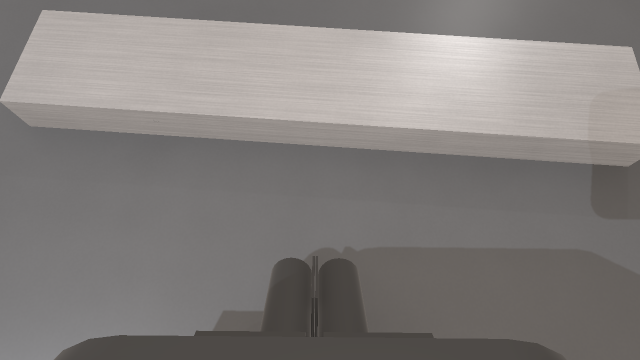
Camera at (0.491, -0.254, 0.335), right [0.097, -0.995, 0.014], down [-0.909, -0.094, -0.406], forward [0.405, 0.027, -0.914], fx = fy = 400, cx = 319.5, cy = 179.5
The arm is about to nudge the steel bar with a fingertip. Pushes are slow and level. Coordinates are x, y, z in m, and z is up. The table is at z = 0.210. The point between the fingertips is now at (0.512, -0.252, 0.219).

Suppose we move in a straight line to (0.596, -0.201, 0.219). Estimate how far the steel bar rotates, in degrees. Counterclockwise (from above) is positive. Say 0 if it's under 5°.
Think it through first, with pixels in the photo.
The push goes from (315, 277) to (202, 36).
In the photo, it goes mostly up.
The center of mass is at (329, 86).
The push's line passes left of the center of mass.
Pushing up, left of the center of mass, turns it clockwise.
Answer: -21
